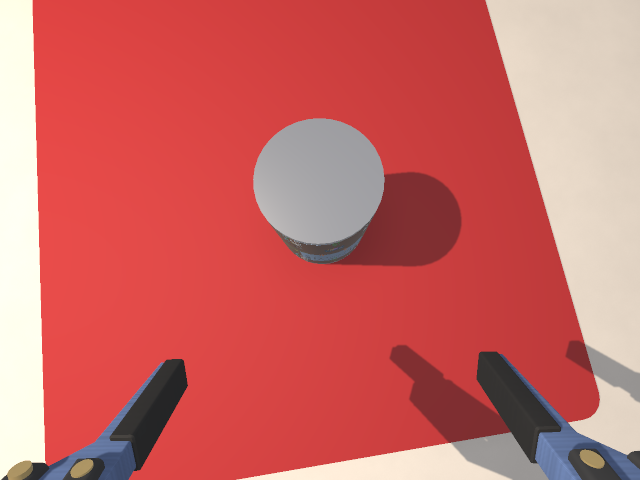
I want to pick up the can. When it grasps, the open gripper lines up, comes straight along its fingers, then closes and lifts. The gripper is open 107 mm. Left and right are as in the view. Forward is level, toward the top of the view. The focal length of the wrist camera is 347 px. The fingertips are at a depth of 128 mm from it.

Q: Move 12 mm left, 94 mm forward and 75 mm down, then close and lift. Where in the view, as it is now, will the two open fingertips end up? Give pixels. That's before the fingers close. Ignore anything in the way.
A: (225, 191) and (395, 185)

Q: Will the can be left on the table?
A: No

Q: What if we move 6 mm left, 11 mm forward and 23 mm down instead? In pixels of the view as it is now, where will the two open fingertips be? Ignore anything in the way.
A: (195, 336) and (439, 330)

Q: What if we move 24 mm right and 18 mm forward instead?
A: (251, 323) and (537, 316)

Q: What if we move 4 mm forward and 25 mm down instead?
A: (209, 352) and (452, 346)

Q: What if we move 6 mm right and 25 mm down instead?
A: (223, 360) and (467, 354)
